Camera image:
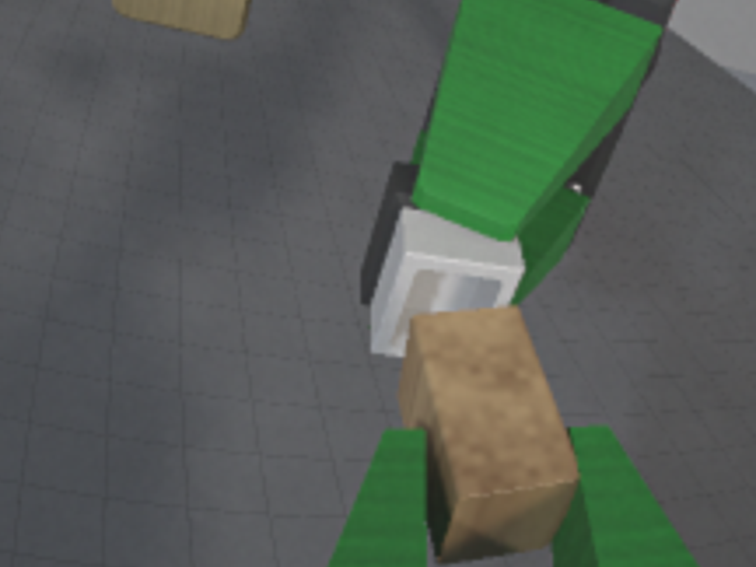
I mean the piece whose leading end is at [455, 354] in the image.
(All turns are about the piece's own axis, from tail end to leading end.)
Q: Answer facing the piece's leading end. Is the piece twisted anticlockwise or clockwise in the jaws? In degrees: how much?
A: 6° anticlockwise
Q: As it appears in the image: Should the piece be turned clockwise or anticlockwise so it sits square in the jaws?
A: Anticlockwise
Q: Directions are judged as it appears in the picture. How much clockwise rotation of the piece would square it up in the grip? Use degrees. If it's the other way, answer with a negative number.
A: -6
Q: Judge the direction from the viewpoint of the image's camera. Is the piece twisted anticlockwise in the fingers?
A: No
